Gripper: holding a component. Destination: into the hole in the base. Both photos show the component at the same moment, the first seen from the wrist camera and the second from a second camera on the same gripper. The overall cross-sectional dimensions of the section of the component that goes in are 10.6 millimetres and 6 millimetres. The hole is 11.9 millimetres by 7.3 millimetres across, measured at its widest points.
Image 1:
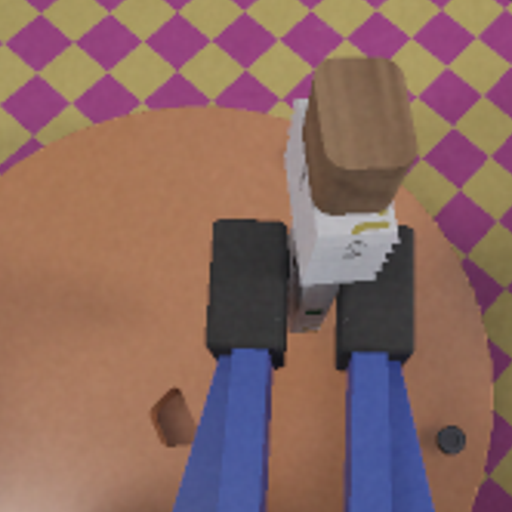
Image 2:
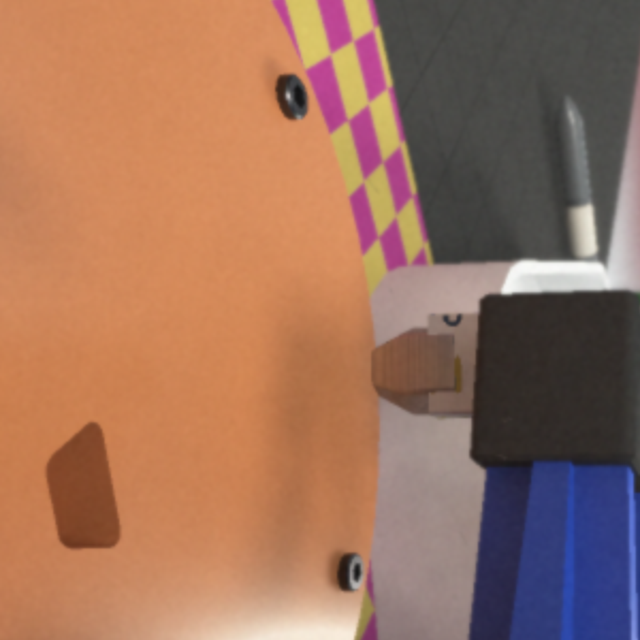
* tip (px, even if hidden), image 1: [296, 310]
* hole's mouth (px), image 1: [173, 421]
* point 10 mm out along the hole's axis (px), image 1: [162, 415]
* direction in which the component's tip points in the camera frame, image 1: [-0.17, 0.29, 0.94]
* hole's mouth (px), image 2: [83, 493]
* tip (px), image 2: [375, 369]
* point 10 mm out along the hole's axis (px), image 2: [188, 493]
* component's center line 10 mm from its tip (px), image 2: [461, 366]
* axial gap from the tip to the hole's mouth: 15.5 mm
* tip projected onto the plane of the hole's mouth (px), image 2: [251, 372]
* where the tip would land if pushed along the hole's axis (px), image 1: [297, 330]

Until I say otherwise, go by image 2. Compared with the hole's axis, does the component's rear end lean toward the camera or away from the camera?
away

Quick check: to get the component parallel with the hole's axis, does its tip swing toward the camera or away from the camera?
away

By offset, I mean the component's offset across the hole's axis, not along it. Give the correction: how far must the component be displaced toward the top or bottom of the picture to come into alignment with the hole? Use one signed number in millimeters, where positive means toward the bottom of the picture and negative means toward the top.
+12.0 mm

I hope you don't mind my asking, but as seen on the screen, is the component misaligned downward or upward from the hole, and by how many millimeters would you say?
Upward, 12.0 mm

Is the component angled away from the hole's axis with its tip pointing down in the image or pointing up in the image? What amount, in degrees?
1 degree down

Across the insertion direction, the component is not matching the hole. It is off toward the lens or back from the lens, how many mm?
Back from the lens, 27.0 mm.

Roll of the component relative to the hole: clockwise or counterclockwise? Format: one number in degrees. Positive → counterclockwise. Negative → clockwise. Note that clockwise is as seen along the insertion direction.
-19

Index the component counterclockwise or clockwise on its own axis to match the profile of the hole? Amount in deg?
19 degrees counterclockwise

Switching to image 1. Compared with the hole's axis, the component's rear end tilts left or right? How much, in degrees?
7 degrees right

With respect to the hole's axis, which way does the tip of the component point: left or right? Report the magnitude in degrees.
7 degrees left
